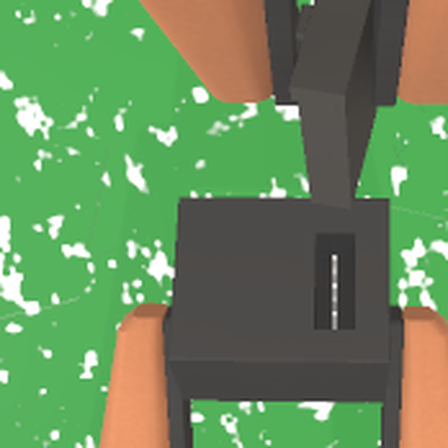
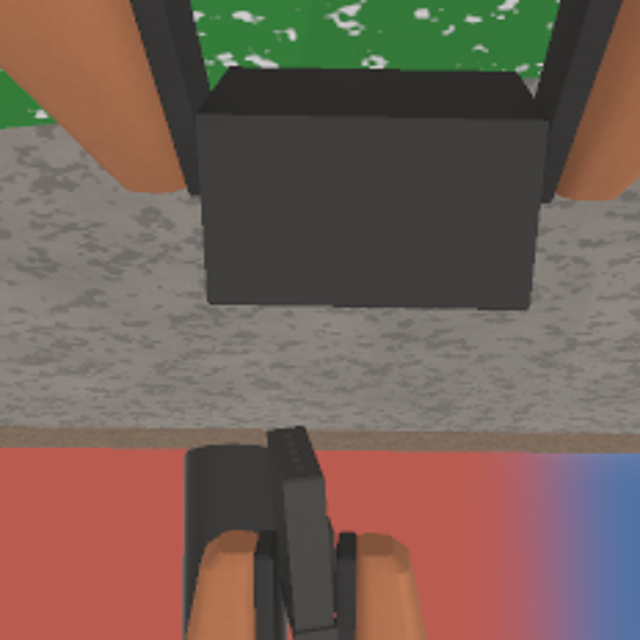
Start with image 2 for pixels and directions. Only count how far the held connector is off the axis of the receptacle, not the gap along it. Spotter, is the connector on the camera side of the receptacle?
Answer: No

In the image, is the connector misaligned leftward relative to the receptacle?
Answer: Yes

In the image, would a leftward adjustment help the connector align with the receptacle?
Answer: No

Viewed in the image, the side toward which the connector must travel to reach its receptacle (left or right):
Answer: Right

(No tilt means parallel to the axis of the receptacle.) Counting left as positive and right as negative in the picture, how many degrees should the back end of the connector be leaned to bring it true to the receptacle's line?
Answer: 3°

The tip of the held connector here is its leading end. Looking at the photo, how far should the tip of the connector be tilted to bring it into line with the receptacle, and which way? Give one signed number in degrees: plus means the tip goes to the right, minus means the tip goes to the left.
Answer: 3°

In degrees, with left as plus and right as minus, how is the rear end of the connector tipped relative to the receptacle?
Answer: -3°
